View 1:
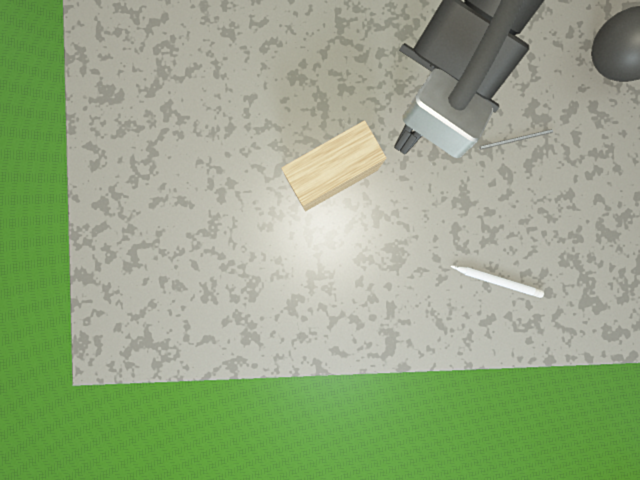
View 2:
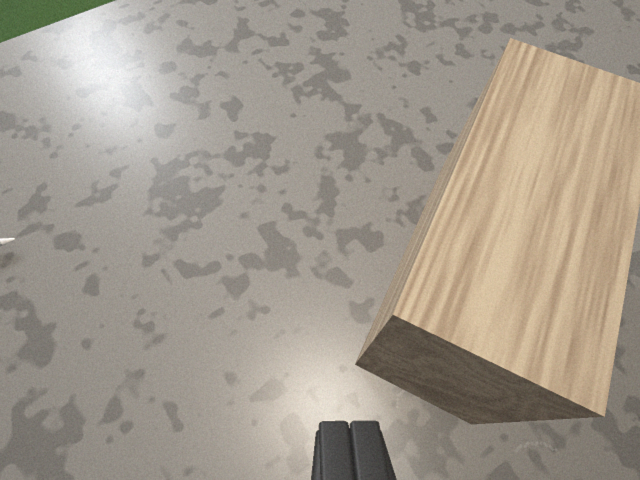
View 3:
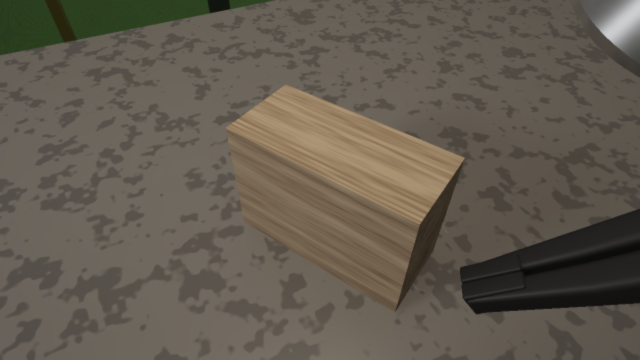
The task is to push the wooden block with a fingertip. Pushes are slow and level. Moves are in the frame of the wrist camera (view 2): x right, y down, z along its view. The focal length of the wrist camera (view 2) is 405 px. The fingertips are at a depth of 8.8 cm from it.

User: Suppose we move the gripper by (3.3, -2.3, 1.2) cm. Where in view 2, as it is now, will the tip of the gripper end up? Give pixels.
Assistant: (475, 320)

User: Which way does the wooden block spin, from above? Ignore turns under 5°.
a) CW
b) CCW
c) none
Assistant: b
